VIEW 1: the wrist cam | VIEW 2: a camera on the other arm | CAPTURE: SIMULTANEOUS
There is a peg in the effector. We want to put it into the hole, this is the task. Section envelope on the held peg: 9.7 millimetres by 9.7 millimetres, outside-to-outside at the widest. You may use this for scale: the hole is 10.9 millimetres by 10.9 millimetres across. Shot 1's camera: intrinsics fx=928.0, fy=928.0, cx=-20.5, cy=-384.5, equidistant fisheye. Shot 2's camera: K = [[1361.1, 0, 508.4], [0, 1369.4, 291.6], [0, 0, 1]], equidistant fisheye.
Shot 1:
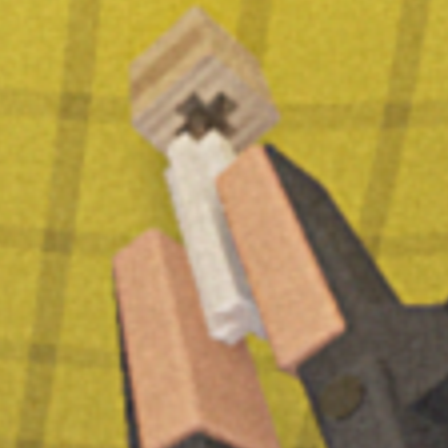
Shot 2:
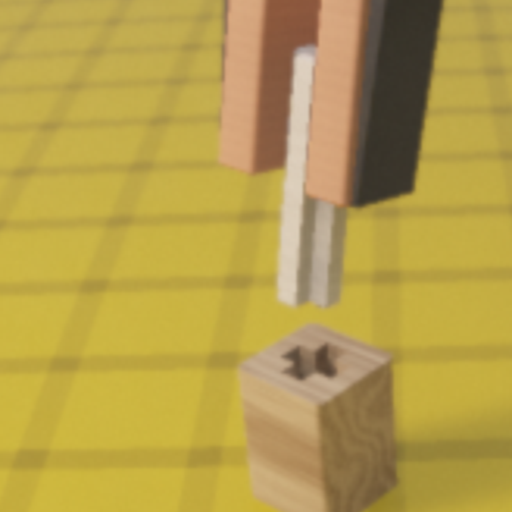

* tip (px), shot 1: (195, 154)
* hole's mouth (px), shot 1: (206, 120)
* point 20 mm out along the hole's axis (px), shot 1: (218, 177)
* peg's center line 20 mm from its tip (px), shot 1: (223, 234)
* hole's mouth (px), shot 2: (315, 361)
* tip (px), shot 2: (308, 299)
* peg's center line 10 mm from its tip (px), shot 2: (313, 235)
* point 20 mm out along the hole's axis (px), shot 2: (307, 246)
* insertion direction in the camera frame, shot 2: [-0.01, 0.88, 0.48]
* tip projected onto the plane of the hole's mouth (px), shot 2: (313, 371)
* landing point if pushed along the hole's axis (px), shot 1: (189, 119)
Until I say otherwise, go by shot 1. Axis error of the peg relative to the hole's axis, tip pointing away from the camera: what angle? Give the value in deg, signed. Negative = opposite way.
-9
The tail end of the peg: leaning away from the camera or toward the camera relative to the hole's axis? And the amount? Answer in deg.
9° away
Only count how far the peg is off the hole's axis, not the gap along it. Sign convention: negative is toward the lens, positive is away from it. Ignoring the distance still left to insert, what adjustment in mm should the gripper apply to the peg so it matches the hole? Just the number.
0.9
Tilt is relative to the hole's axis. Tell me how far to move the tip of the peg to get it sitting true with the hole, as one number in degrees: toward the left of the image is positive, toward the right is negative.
-5°
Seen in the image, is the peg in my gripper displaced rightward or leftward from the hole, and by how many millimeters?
Leftward, 2.6 mm
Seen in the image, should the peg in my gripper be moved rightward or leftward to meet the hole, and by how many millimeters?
Rightward, 2.6 mm
